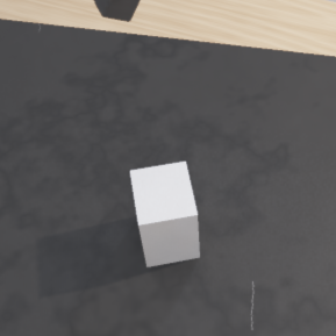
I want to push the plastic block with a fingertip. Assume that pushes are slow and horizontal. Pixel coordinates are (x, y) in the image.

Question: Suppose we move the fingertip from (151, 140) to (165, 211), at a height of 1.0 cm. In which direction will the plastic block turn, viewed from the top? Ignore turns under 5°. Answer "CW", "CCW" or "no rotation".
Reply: no rotation
